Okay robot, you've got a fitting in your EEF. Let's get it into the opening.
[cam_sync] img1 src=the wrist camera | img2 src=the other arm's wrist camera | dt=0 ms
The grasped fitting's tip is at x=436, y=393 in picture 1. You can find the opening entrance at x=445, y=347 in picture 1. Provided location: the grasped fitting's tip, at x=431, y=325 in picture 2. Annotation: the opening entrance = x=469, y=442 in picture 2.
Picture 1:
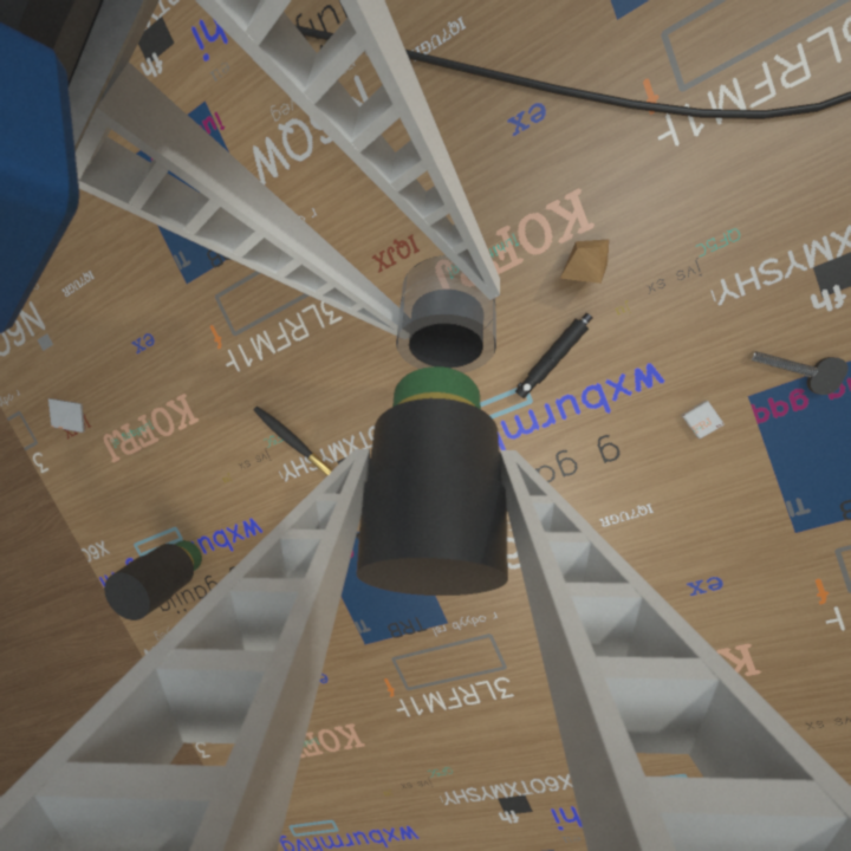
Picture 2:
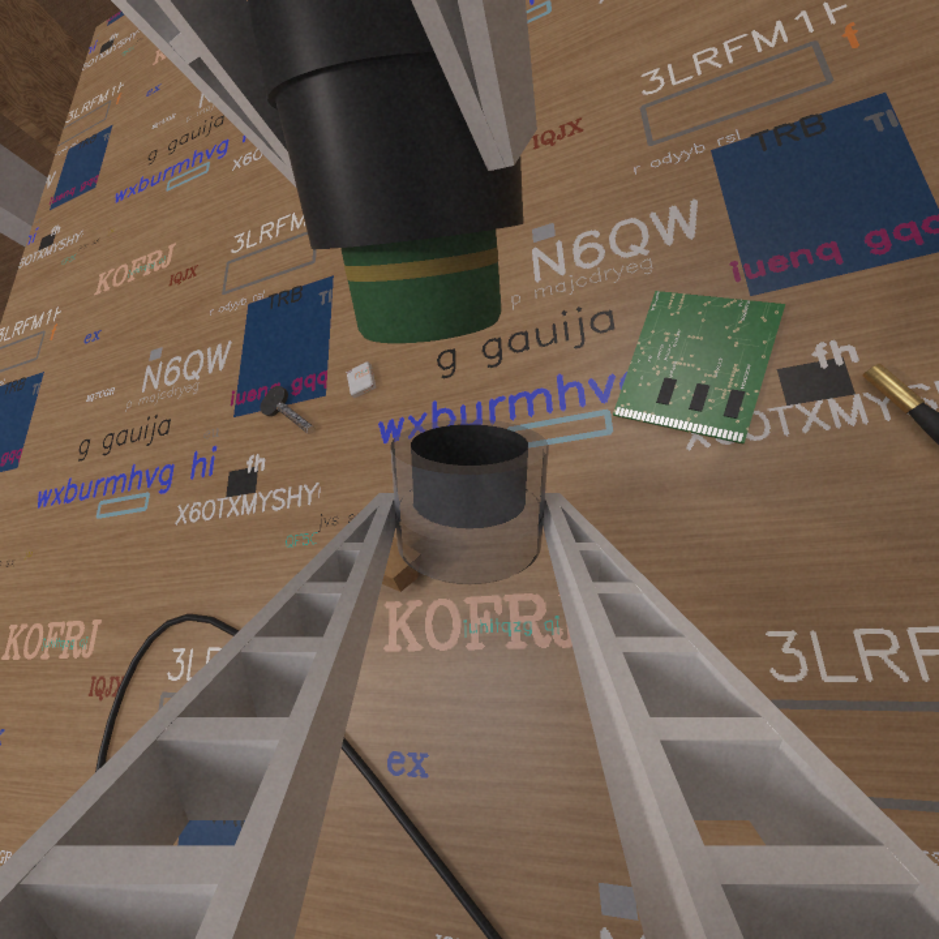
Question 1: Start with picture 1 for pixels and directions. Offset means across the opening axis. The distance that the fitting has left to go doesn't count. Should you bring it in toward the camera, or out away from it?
Out away from it
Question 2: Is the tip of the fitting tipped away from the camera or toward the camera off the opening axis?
Away
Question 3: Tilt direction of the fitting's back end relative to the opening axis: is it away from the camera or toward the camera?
Toward
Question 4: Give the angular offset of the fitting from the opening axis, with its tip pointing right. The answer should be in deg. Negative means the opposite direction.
-1
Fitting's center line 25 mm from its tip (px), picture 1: x=435, y=459
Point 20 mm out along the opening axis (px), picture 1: x=443, y=391
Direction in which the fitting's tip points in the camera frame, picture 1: [0.04, -0.84, 0.55]
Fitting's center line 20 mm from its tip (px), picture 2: x=415, y=212
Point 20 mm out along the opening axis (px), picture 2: x=469, y=363
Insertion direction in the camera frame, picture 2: [0.00, 0.92, 0.40]
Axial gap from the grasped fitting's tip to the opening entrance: 30.0 mm
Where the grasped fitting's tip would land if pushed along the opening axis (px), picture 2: x=435, y=463
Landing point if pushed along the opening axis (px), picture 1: x=441, y=321
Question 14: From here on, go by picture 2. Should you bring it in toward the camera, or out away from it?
Out away from it
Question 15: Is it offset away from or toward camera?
Toward
